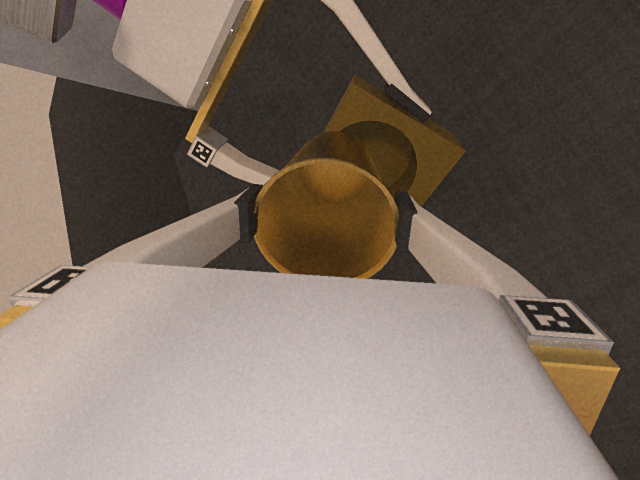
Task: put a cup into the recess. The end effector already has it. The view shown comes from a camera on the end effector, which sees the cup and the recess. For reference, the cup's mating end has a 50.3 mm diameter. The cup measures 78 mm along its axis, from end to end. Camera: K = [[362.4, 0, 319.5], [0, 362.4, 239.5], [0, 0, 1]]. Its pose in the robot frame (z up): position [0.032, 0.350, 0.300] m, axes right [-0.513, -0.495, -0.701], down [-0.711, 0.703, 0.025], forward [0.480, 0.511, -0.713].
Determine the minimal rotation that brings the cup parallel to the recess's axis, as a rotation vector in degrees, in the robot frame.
[0, 0, 0]

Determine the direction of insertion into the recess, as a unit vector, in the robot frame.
[0.74, 0.00, -0.67]

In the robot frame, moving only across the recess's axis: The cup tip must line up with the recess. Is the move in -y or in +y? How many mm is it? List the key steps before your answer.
Move right ≈ 22.5 mm, along [-0.58, -0.50, -0.64]
Move away from the camera ≈ 1.6 mm, along [-0.33, 0.87, -0.37]
y: 22.5 × -0.5 + 1.6 × 0.87 = -9.9 mm
Answer: -y, 9.9 mm
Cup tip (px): [334, 169]
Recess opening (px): [368, 169]
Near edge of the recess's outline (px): [371, 120]
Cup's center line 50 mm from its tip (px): [328, 204]
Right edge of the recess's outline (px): [416, 170]
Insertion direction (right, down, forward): [0.09, -0.54, 0.83]
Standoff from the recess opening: 6.4 mm
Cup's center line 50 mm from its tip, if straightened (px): [328, 204]
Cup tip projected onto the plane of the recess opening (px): [334, 165]
